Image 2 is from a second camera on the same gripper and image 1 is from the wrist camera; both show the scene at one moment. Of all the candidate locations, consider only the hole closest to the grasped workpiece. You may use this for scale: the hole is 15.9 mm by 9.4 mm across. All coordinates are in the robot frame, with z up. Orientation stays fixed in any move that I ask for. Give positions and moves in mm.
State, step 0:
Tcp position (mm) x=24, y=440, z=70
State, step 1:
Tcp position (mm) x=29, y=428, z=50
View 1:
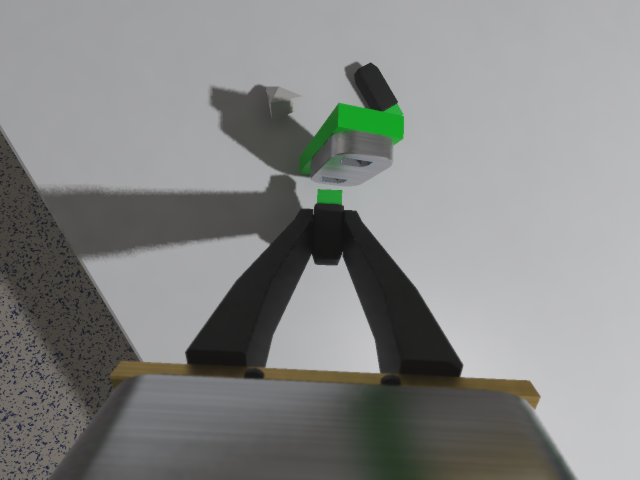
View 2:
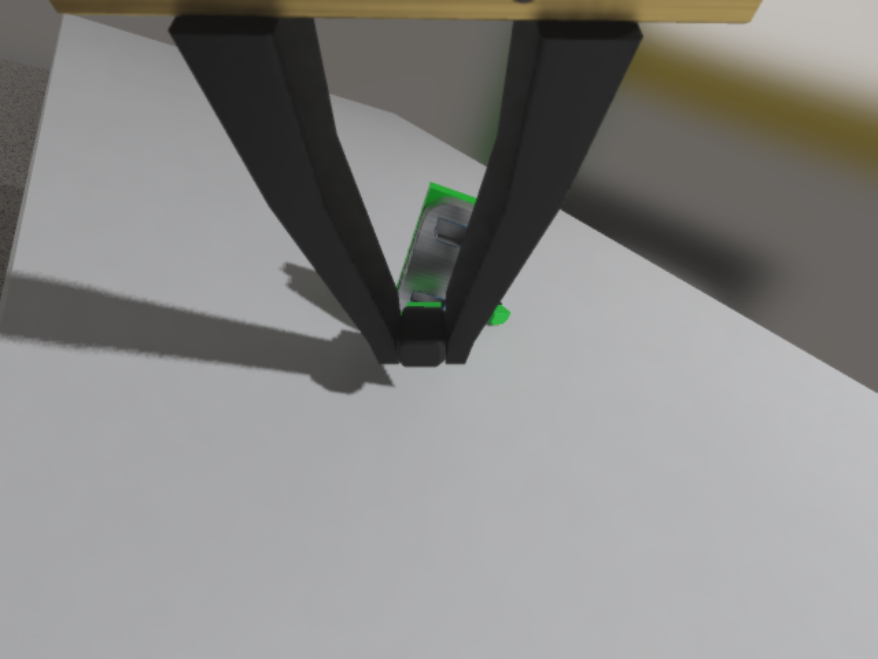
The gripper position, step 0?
x=24, y=440, z=70
